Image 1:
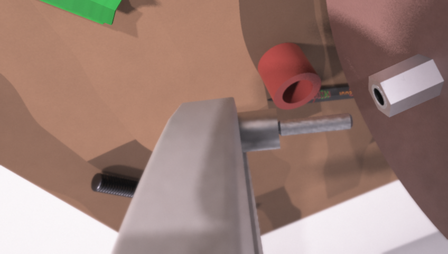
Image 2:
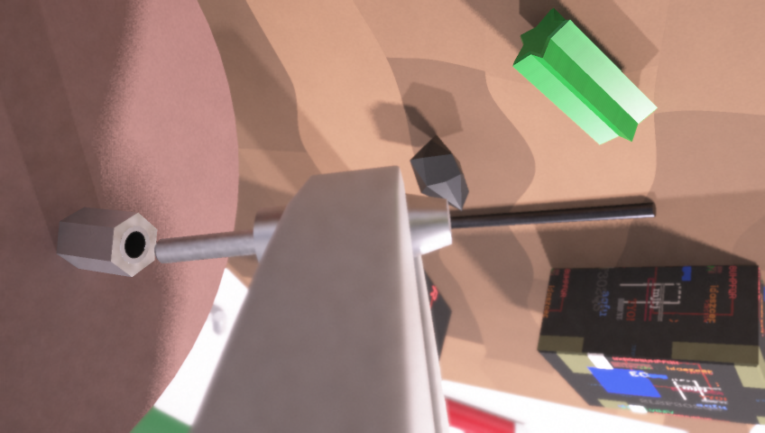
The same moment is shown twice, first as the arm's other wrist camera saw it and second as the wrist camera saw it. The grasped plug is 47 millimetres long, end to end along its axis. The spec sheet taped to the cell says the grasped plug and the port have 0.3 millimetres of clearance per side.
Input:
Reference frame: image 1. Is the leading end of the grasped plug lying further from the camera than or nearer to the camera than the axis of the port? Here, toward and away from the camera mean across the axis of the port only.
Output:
Further
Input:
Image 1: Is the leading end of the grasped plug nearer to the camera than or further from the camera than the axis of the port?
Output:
Further
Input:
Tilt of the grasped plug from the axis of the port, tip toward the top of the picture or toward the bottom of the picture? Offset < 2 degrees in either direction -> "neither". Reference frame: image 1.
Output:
Down
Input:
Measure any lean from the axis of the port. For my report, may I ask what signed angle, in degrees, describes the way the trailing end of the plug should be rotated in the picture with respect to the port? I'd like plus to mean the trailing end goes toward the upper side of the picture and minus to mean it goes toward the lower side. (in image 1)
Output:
-19°
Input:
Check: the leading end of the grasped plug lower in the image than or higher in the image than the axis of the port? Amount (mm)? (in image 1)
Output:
2.6 mm lower
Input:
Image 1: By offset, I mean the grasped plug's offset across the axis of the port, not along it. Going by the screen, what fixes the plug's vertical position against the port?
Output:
Bring it higher
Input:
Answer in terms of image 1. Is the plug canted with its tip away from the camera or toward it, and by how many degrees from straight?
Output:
Tip toward the camera, 2°
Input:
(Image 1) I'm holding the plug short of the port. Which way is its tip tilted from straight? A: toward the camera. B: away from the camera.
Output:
A
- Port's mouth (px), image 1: (378, 96)
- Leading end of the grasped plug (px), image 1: (351, 120)
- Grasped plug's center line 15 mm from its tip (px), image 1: (290, 127)
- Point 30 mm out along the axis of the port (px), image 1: (265, 147)
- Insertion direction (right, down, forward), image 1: [0.91, -0.41, -0.08]
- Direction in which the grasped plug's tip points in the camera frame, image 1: [0.98, -0.10, -0.15]
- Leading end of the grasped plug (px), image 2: (158, 251)
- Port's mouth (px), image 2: (135, 244)
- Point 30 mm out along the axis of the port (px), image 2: (284, 264)
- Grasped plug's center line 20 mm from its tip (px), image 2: (278, 239)
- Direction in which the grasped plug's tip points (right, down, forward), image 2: [-0.98, 0.10, 0.15]
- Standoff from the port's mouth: 8.1 mm
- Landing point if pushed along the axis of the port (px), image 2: (121, 246)
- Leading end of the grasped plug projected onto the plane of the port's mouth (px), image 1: (382, 107)
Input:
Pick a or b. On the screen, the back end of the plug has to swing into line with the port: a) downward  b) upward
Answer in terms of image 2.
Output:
a
